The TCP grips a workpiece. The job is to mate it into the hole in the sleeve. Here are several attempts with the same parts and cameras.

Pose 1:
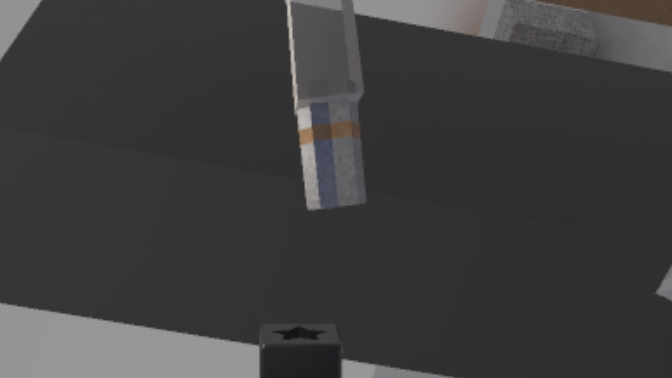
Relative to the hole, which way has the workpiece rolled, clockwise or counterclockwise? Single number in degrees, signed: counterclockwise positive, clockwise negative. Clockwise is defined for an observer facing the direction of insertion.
-0.1
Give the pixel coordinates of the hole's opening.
(299, 333)

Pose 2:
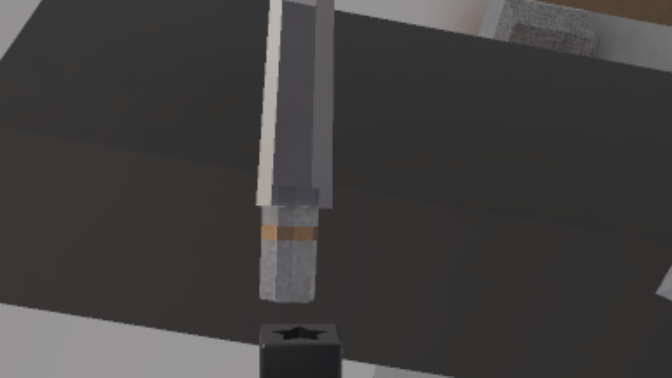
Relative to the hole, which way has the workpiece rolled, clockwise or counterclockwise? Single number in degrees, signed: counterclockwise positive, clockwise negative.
7.6
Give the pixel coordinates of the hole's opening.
(299, 333)

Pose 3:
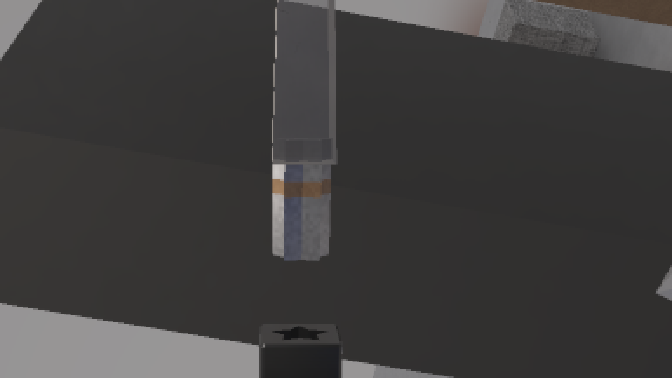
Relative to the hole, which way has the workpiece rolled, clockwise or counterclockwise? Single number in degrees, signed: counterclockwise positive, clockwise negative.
0.0
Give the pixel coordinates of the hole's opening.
(299, 333)

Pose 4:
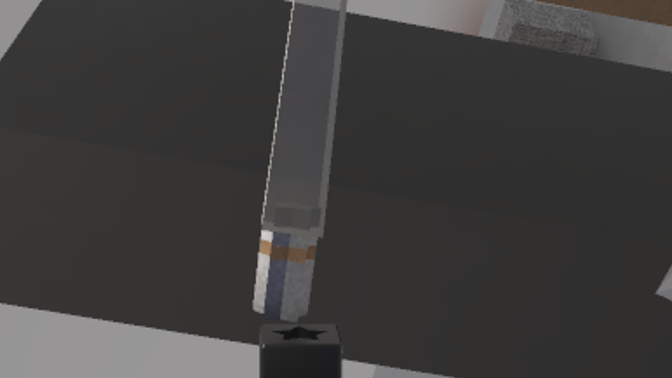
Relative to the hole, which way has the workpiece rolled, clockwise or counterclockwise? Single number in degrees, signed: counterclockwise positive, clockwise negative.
-0.1
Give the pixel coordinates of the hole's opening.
(299, 333)

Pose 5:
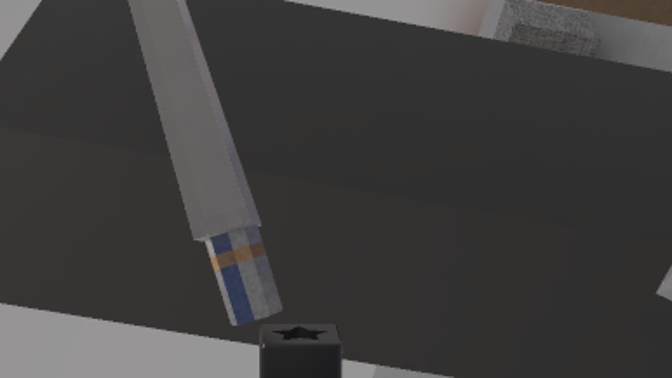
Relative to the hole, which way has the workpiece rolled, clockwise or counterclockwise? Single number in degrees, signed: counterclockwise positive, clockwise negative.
-3.7
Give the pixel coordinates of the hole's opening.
(299, 333)

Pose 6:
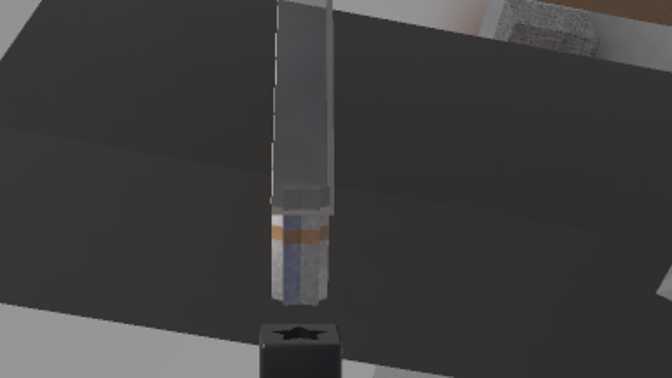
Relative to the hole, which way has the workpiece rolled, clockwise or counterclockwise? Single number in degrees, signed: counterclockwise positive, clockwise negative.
0.0
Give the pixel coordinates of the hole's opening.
(299, 333)

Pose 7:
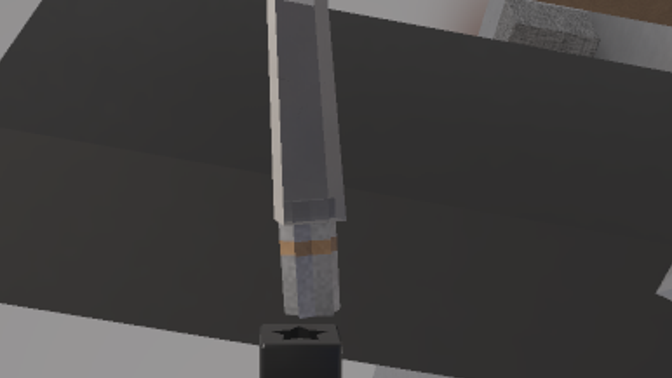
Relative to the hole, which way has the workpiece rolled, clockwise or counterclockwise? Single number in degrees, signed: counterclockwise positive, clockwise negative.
4.5
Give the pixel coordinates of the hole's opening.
(299, 333)
